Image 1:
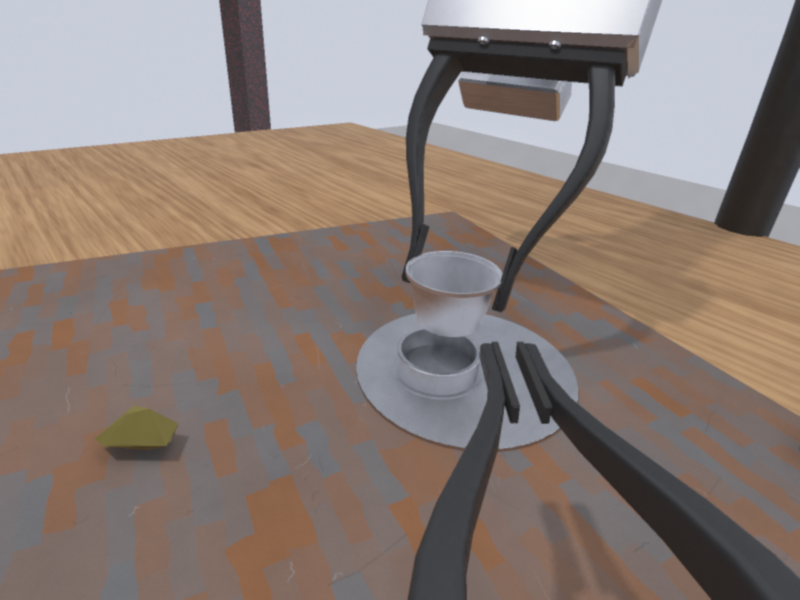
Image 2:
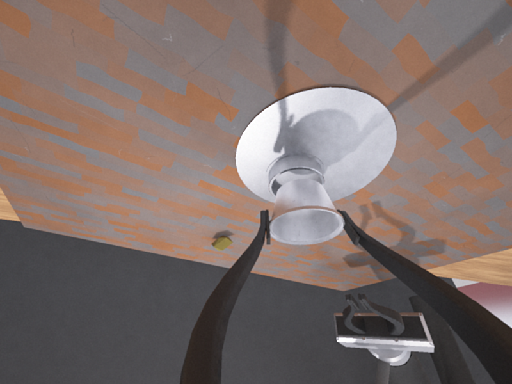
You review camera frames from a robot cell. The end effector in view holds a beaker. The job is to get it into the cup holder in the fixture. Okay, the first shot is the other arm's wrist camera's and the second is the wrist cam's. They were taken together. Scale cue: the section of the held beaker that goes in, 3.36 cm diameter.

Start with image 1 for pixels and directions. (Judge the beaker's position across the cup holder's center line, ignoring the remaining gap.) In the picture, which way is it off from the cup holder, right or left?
right

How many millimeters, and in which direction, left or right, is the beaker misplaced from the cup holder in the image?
3 mm, right

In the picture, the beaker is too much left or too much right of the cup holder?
Too much right

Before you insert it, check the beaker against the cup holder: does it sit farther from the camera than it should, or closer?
Farther

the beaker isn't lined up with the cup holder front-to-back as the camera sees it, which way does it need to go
forward, toward the camera

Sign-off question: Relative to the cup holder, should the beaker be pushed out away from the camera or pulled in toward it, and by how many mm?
In toward the camera, 8 mm
